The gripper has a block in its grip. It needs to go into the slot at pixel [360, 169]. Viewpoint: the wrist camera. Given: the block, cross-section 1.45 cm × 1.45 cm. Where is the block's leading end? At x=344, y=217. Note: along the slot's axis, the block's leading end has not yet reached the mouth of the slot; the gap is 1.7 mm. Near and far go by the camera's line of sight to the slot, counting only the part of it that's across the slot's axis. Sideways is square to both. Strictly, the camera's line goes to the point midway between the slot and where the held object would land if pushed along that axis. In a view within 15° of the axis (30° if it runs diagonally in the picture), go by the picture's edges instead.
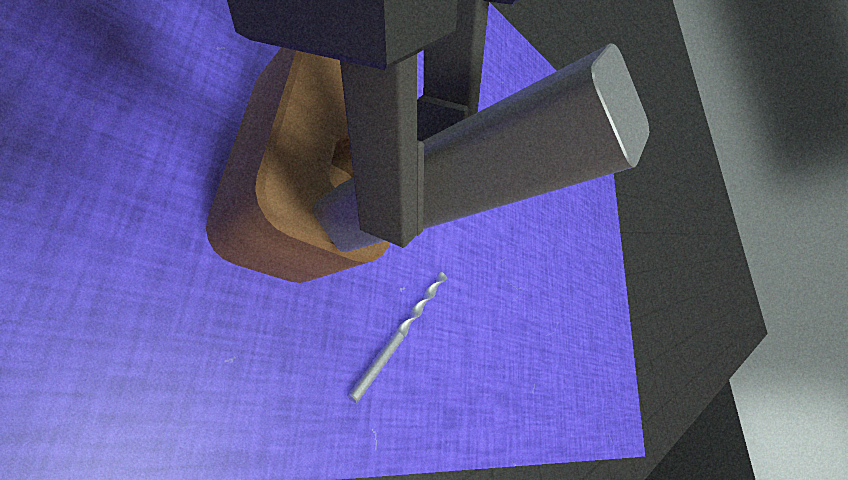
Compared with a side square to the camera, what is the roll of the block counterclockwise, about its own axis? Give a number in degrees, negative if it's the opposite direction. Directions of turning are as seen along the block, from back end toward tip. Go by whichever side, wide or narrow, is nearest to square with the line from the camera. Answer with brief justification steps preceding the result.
Across its tip, its midline runs from x=328, y=192 to x=361, y=240
Square to the camera, that would run from x=333, y=190 to x=356, y=243
So it's rolled about 14° counterclockwise
Final answer: 14

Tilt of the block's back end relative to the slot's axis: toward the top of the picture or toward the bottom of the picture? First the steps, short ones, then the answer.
Tip at x=344, y=217
50 mm back along its center line: x=512, y=148
If it were straight, that would be at x=510, y=137
The difference has a component of 10.4 px toward the bottom of the picture
At about 6.11 px/mm, that's 10.4 / 6.11 = 1.7 mm
Its back end leans asin(1.7 / 50) = 2° that way, so its tip points toward the top of the picture
Final answer: down

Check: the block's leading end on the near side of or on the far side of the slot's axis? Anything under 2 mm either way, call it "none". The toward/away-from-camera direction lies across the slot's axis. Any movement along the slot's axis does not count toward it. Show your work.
Tip at x=344, y=217, slot at x=360, y=169
Gap along the axis ≈ 1.7 mm
Pushed straight in, it lands at x=341, y=218
Its miss has a component of 40.9 px to the near side
Scale that way ≈ 2.96 px/mm
Offset = 40.9 / 2.96 = 13.8 mm
Final answer: near side

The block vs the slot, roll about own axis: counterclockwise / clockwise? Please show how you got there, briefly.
Across its tip, its midline runs from x=328, y=192 to x=361, y=240
Matched to the slot, that would run from x=319, y=205 to x=367, y=227
So it's rolled about 34° clockwise
Final answer: clockwise

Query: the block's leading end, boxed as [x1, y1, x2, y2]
[307, 179, 377, 257]

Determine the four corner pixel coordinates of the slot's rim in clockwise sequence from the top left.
x=340, y=130, x=387, y=158, x=379, y=207, x=329, y=182

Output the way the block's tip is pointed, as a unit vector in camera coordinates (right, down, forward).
[-0.68, 0.18, 0.71]

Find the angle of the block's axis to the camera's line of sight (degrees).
36

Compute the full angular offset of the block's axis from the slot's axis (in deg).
2
